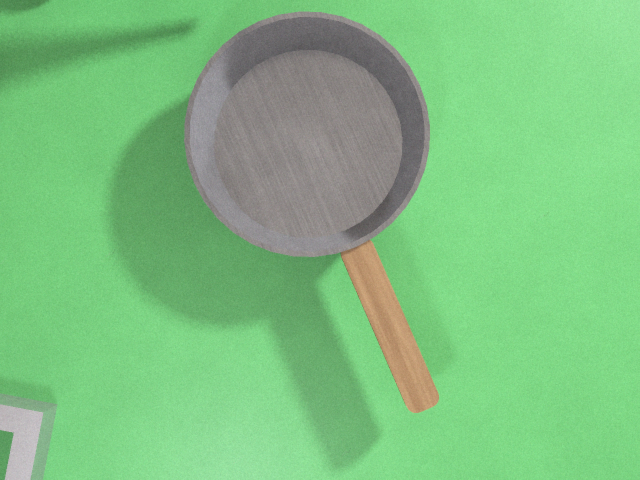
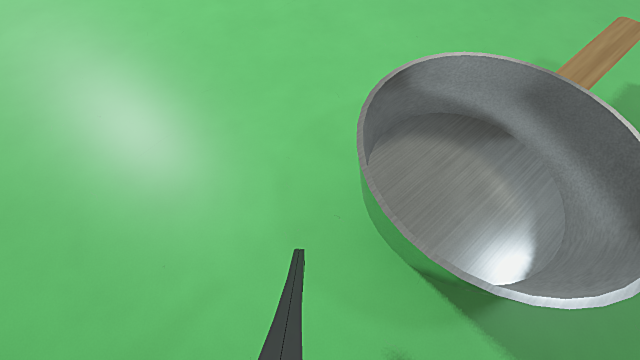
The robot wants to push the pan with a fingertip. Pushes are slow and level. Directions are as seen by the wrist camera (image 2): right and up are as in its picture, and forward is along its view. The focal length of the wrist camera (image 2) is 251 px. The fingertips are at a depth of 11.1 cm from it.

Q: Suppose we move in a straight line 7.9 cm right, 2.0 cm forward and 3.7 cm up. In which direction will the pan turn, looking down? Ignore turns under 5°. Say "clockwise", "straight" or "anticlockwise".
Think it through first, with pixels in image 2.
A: The push goes from (299, 254) to (453, 172).
In image 2, it goes mostly right.
The center of mass is at (477, 168). Projected to the push's height, it's at (504, 142).
The push's line passes through the center of mass.
Pushing right, through the center of mass, slides it with almost no turn.
Answer: straight
